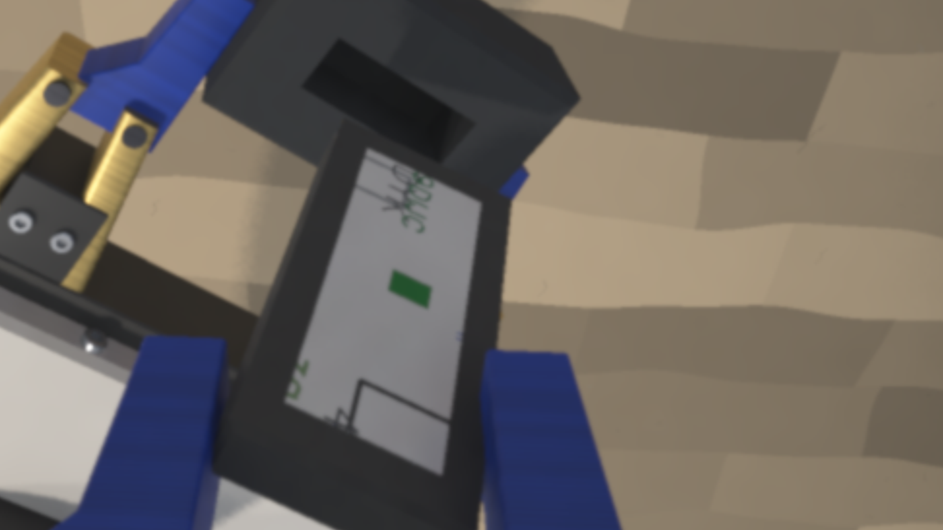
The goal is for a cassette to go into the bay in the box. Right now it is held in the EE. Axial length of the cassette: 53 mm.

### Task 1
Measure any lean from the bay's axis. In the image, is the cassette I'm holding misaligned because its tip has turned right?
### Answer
Yes
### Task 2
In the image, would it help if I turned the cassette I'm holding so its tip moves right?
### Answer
No
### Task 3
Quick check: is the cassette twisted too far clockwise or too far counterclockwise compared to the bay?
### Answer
counterclockwise
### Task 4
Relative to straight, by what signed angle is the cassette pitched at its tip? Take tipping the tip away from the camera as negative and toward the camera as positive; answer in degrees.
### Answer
+2.4°
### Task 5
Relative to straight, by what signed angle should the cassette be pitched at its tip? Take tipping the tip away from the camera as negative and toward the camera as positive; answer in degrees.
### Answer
-2.4°
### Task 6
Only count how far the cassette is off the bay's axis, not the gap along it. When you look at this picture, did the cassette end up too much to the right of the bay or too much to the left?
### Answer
right
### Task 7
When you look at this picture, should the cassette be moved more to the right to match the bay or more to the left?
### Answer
left
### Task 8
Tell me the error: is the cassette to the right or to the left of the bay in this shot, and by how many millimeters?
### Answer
To the right, 1.8 millimeters
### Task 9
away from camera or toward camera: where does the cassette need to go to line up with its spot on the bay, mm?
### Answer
toward camera, 1.1 mm
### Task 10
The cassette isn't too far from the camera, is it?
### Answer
Yes, it is.
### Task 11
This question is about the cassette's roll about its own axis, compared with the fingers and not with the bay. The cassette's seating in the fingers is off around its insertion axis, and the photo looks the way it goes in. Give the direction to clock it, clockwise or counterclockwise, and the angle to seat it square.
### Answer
counterclockwise, 21.7°
